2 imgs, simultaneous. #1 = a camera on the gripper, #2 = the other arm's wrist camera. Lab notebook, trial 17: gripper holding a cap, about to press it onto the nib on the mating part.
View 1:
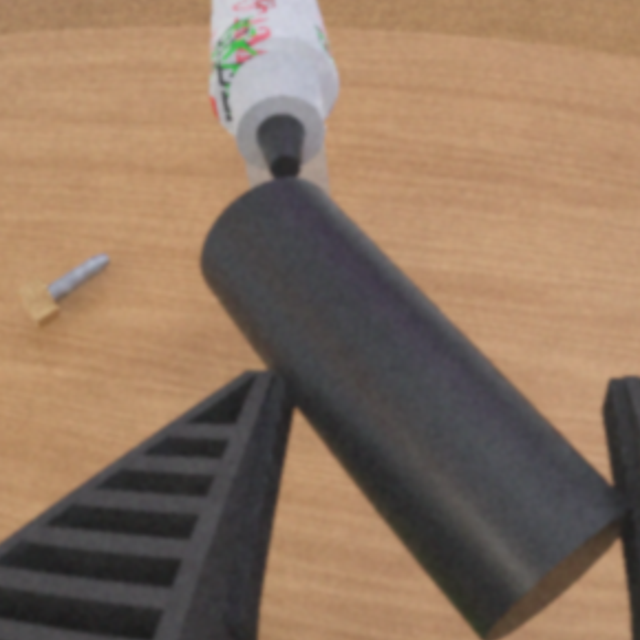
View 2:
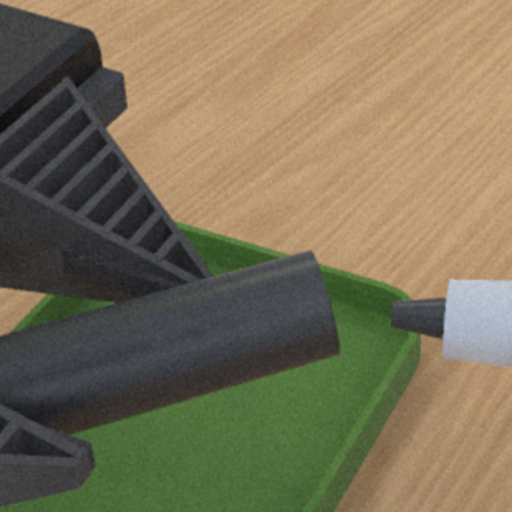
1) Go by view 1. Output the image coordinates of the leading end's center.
(266, 240)
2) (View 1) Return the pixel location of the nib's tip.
(285, 168)
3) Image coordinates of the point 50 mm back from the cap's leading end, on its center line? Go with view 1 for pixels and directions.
(539, 554)
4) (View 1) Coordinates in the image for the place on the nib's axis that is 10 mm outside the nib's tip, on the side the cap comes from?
(291, 212)
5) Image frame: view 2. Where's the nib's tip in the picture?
(393, 314)
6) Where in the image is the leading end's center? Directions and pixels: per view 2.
(325, 302)
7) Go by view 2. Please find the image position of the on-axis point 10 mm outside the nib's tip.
(333, 309)
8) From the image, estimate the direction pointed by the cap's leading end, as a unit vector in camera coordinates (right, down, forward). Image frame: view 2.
[0.94, -0.26, 0.22]
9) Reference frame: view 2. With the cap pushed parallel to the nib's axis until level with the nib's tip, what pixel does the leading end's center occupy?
(396, 307)
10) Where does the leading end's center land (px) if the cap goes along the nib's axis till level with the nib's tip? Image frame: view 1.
(260, 185)
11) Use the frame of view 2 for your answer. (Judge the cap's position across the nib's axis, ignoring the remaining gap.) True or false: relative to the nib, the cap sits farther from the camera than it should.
True
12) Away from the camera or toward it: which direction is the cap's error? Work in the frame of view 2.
Away from the camera.
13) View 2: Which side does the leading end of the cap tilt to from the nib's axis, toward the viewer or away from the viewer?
away
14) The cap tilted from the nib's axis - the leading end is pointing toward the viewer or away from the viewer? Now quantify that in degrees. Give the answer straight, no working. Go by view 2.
away, 14°
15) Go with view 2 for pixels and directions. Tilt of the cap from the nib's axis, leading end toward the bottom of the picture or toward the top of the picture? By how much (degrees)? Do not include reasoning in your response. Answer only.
up, 21°
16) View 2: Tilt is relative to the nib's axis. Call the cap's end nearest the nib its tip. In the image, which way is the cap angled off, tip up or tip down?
Tip up
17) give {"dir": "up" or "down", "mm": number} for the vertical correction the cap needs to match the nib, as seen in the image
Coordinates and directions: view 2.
{"dir": "down", "mm": 1}
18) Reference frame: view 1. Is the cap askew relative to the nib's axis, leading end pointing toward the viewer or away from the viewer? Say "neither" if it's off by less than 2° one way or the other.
toward
